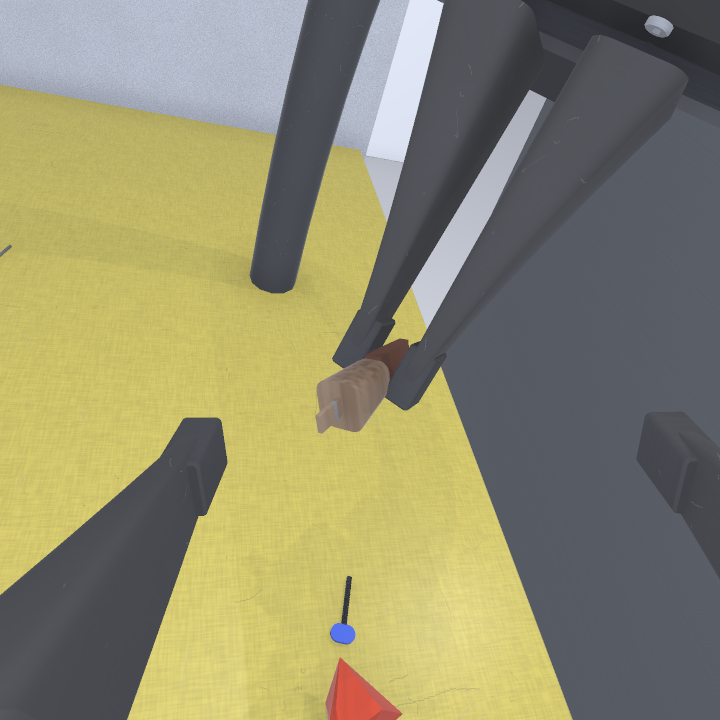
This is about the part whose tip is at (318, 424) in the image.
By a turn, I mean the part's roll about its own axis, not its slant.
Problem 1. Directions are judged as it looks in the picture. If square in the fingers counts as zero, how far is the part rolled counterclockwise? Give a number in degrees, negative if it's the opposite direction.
27

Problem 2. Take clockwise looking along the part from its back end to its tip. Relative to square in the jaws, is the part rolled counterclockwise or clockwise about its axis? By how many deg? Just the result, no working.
27 degrees clockwise
